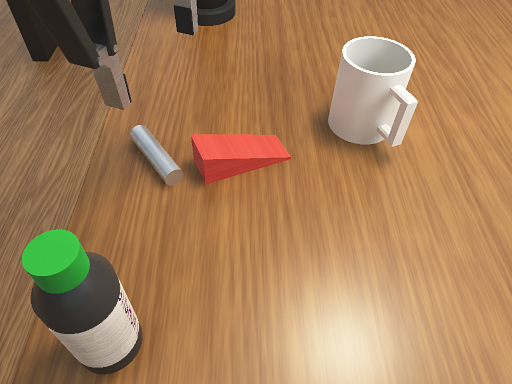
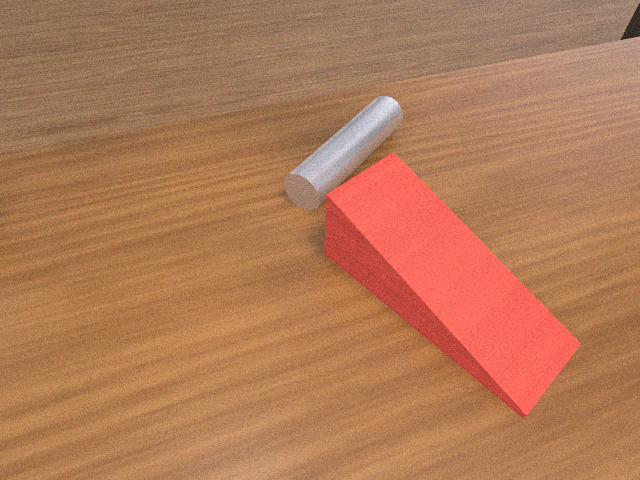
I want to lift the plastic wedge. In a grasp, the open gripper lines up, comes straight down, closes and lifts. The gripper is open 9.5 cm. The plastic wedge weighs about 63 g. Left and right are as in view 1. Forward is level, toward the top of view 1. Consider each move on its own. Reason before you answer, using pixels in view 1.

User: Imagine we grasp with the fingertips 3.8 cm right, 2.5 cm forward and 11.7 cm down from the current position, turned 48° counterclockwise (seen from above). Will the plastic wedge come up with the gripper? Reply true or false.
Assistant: Open fingertips: (198, 125) and (237, 184)
Their height above the table: 1.7 cm
Way in: clear.
The fingers overlap it by 1.4 cm from their tips.
Width at the pads: 3.9 cm
Once gripped, the pads press on it about 5° from head-on.
Weight: about 63 g
Center of mass: (230, 154), 1.4 cm horizontally from the middle of where it's gripped
The pads can hold that.
Answer: true

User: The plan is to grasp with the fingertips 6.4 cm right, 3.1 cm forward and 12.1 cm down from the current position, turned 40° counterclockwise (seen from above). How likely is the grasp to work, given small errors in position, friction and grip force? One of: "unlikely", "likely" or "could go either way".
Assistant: Open fingertips: (227, 123) and (258, 184)
Their height above the table: 1.4 cm
Way in: clear.
The fingers overlap it by 0.9 cm from their tips.
Width at the pads: 3.7 cm
Once gripped, the pads press on it head-on.
Weight: about 63 g
Center of mass: (230, 154), 1.2 cm horizontally from the middle of where it's gripped
The pads can hold that.
Answer: likely

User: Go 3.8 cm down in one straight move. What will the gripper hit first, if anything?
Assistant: Path of the gripper's tip: (156, 63) to (164, 104)
Height above the table: 13.4 cm to 9.6 cm
Nothing is in the way.
Answer: Nothing

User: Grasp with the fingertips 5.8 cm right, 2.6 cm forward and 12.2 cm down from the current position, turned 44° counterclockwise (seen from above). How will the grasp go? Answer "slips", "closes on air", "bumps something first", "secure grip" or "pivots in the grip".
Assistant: Open fingertips: (220, 127) and (255, 188)
Their height above the table: 1.3 cm
Way in: clear.
The fingers overlap it by 1.2 cm from their tips.
Width at the pads: 3.7 cm
Once gripped, the pads press on it head-on.
Weight: about 63 g
Center of mass: (230, 154), 0.5 cm horizontally from the middle of where it's gripped
The pads can hold that.
Answer: secure grip

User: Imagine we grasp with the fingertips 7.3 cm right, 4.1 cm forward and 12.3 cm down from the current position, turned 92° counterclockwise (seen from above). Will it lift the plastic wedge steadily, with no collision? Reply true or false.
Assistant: Open fingertips: (208, 137) and (294, 158)
Their height above the table: 1.1 cm
Way in: clear.
The fingers overlap it by 1.5 cm from their tips.
They meet a corner or a slope.
That's too steep for friction to hold.
Answer: false

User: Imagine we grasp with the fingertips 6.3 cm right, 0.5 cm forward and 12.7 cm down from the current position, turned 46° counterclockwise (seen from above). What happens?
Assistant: Open fingertips: (222, 145) and (261, 208)
Their height above the table: 0.7 cm
Way in: clear.
The fingers overlap it by 1.9 cm from their tips.
Width at the pads: 3.7 cm
Once gripped, the pads press on it head-on.
Weight: about 63 g
Center of mass: (230, 154), 0.0 cm horizontally from the middle of where it's gripped
The pads can hold that.
Answer: It's held firmly, and lifts cleanly.

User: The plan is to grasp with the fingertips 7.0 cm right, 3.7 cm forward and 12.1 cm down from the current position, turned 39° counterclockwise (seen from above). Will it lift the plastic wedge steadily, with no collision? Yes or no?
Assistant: Open fingertips: (234, 120) and (264, 180)
Their height above the table: 1.3 cm
Way in: clear.
The fingers overlap it by 0.6 cm from their tips.
Width at the pads: 3.8 cm
Once gripped, the pads press on it head-on.
Weight: about 63 g
Center of mass: (230, 154), 2.0 cm horizontally from the middle of where it's gripped
The pads can hold that.
Answer: Yes

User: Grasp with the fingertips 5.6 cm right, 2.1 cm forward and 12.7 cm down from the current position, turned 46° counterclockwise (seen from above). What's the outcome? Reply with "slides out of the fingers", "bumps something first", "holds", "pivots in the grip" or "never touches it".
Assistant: Open fingertips: (217, 135) and (254, 196)
Their height above the table: 0.7 cm
Way in: clear.
The fingers overlap it by 1.9 cm from their tips.
Width at the pads: 3.7 cm
Once gripped, the pads press on it head-on.
Weight: about 63 g
Center of mass: (230, 154), 0.0 cm horizontally from the middle of where it's gripped
The pads can hold that.
Answer: holds
